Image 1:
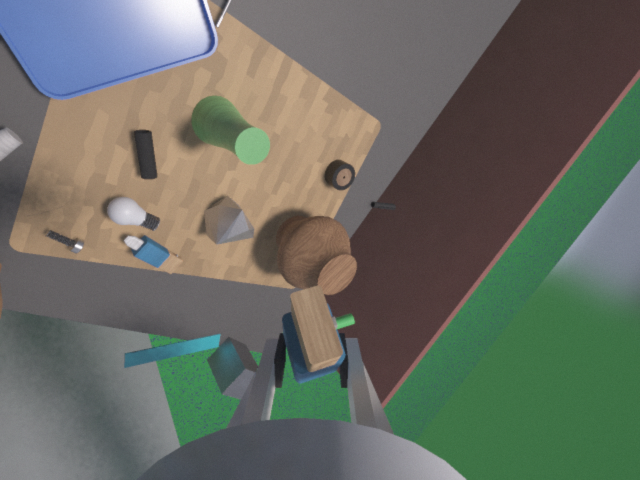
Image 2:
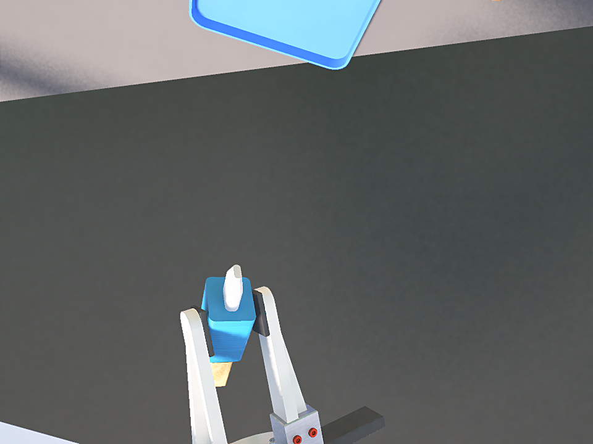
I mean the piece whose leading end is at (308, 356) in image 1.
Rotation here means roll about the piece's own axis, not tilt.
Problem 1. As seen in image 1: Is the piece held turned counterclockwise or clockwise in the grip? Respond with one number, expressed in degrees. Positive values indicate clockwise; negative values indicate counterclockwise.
-18

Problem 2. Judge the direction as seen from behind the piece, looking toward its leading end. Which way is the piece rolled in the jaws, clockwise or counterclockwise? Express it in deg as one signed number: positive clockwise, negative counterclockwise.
-18
